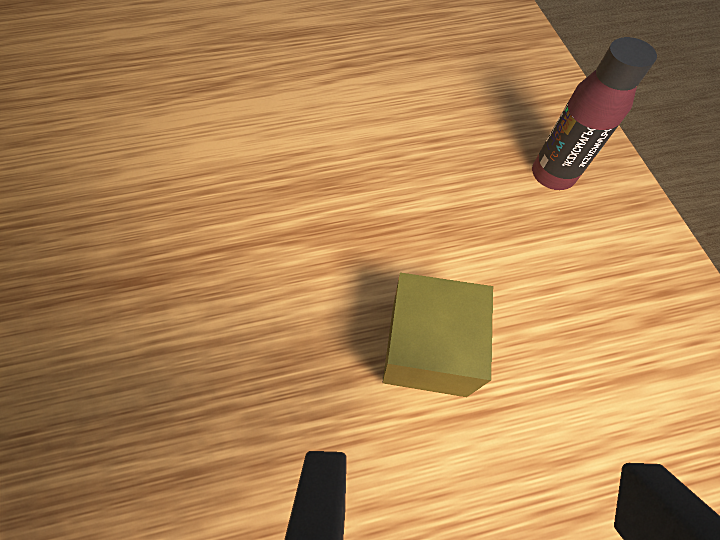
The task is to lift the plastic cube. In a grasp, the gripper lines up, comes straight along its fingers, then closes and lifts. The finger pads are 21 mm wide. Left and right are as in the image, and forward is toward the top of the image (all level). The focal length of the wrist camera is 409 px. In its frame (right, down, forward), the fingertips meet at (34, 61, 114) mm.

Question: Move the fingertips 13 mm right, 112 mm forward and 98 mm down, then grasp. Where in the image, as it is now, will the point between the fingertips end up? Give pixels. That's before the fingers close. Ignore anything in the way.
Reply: (435, 276)

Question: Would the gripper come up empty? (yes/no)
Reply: no

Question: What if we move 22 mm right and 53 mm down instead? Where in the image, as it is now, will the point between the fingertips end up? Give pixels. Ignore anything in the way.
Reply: (498, 483)

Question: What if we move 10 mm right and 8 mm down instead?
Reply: (508, 487)

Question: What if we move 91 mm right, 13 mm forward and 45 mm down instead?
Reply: (678, 446)

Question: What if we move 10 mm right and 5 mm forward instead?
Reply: (513, 468)

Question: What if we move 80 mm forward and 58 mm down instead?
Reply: (428, 300)

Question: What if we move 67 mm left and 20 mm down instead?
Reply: (256, 486)

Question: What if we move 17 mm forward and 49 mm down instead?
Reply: (442, 436)
